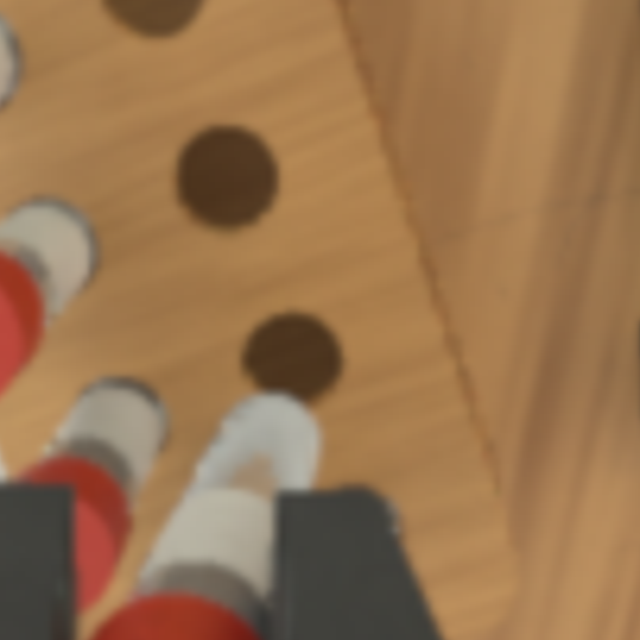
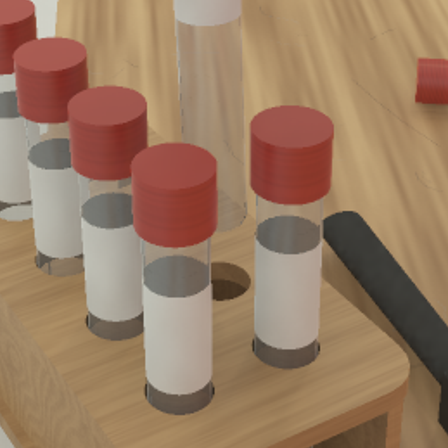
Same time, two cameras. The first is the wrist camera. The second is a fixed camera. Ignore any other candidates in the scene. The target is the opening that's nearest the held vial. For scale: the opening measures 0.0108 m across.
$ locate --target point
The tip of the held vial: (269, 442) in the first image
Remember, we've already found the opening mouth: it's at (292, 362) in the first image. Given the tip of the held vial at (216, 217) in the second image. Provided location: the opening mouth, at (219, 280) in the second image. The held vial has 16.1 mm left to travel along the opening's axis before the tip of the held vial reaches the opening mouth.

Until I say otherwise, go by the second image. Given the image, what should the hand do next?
Tilt the held vial's tail end 3.0° toward the viewer, pivoting on its leading end. Shift the held vial 4 mm away from the viewer. Then slide it straight in.
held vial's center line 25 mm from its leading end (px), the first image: (242, 512)
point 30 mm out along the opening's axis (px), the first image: (273, 444)
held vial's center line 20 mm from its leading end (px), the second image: (211, 109)
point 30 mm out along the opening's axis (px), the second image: (218, 131)
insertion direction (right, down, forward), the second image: [0.05, 0.88, 0.48]
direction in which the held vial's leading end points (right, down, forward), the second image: [0.07, 0.90, 0.43]
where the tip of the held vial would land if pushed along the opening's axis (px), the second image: (217, 296)
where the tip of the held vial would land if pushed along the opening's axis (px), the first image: (280, 399)

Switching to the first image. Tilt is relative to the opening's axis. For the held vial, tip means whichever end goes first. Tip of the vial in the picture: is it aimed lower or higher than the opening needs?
lower

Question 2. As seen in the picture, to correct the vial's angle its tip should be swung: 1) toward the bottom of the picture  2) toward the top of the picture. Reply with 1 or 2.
2
